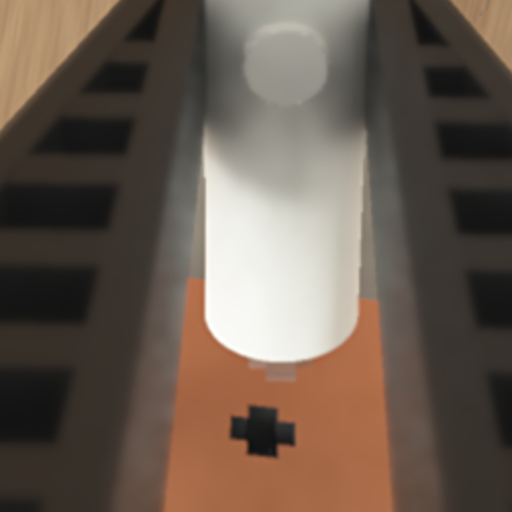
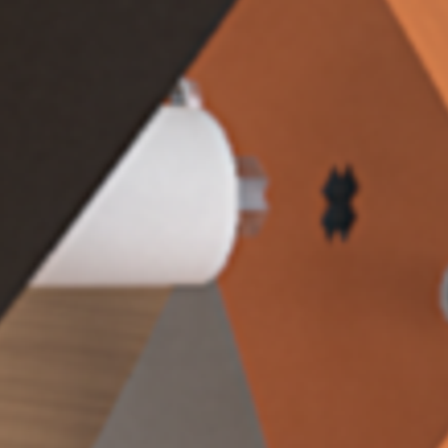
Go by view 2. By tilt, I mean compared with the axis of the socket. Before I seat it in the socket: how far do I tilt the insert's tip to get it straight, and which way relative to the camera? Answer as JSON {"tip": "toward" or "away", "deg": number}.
{"tip": "toward", "deg": 6.0}
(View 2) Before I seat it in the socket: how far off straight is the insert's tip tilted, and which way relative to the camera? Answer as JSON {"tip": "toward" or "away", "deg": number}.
{"tip": "away", "deg": 6.0}
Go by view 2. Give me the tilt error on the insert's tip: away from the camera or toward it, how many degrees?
Away from the camera, 6.0°
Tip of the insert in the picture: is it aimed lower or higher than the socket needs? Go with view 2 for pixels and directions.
higher
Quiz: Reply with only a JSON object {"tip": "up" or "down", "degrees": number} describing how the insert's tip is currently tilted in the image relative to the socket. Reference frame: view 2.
{"tip": "up", "degrees": 5.2}
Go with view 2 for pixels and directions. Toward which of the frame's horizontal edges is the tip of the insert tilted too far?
Toward the top edge
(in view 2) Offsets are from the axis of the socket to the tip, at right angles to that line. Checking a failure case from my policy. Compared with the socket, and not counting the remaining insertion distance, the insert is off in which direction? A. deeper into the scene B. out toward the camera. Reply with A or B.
A
